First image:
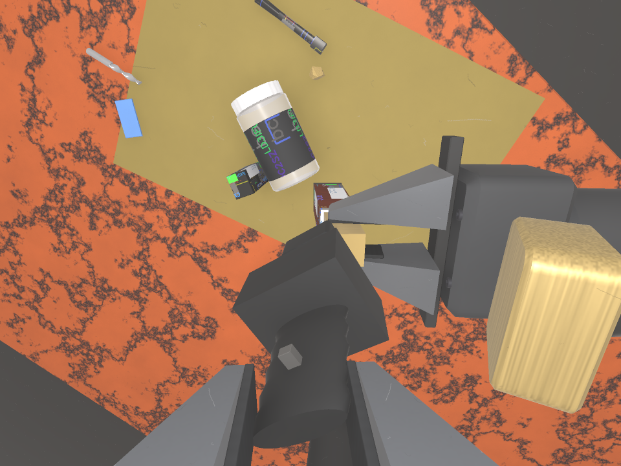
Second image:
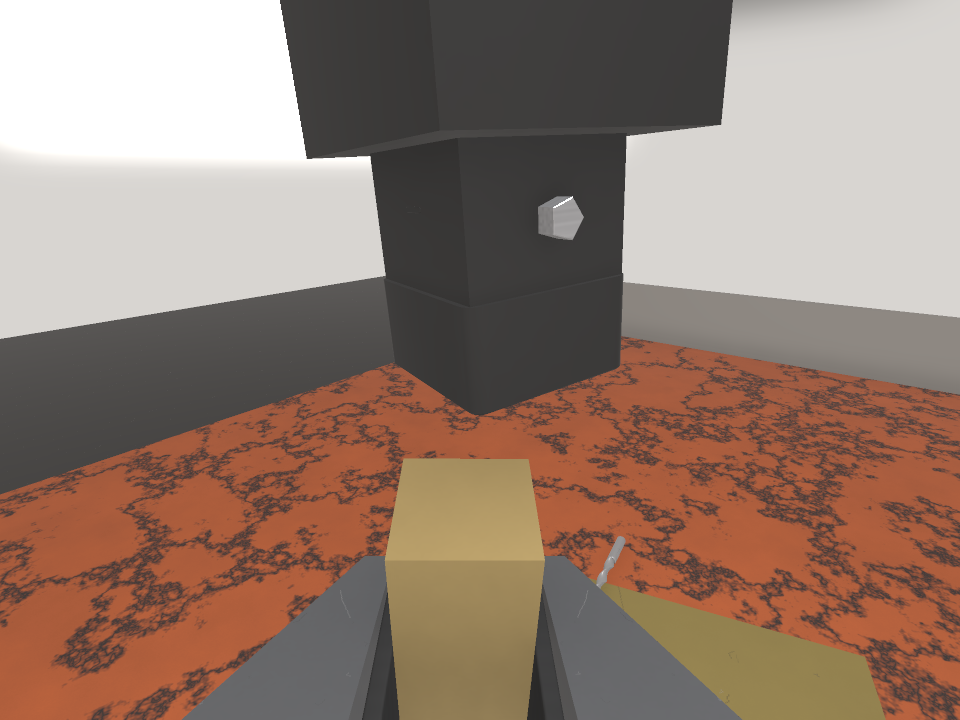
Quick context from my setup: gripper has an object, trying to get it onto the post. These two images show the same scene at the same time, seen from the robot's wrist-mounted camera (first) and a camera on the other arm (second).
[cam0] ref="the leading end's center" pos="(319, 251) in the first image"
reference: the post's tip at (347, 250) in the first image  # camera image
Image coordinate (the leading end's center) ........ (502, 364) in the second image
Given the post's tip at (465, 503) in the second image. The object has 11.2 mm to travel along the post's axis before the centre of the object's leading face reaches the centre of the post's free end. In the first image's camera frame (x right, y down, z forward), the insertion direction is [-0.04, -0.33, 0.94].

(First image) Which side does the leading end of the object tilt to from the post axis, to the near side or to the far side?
Near side
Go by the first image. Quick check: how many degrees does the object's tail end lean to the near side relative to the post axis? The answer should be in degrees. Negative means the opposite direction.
-3
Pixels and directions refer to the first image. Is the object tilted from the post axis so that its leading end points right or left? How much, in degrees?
Right, 8°
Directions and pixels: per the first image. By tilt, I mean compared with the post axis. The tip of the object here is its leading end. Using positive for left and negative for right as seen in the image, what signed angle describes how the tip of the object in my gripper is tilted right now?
-8°
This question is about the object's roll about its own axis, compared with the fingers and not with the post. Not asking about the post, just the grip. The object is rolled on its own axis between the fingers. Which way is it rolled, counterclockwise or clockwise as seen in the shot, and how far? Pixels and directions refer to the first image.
Counterclockwise, 32°
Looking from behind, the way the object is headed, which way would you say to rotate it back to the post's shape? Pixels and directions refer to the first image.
Clockwise.
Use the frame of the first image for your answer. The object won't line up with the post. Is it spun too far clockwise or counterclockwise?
It's spun 32° too far counterclockwise.
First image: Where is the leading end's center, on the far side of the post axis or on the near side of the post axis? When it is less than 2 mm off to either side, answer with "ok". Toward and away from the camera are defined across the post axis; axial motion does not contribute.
Near side
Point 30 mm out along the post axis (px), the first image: (358, 281)
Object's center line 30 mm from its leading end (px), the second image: (489, 108)
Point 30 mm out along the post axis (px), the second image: (468, 247)
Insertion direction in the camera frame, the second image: [-0.02, 0.89, 0.46]
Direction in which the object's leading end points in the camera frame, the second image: [0.06, 0.93, 0.35]
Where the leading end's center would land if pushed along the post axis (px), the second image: (498, 434)
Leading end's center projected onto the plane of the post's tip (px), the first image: (318, 241)
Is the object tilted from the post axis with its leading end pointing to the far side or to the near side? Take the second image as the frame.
Near side
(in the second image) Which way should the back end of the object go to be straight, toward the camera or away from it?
Toward the camera, by 7°.
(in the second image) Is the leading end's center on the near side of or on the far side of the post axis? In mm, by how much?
Far side, 14 mm
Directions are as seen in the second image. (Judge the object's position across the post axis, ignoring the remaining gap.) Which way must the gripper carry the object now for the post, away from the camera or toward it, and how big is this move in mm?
Toward the camera, 14 mm.
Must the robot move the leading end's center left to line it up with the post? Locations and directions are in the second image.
Yes
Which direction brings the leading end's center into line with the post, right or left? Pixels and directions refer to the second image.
Left
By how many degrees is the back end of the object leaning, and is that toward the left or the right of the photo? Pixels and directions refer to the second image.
5°, toward the left.
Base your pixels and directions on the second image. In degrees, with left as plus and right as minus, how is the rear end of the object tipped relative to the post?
+5°
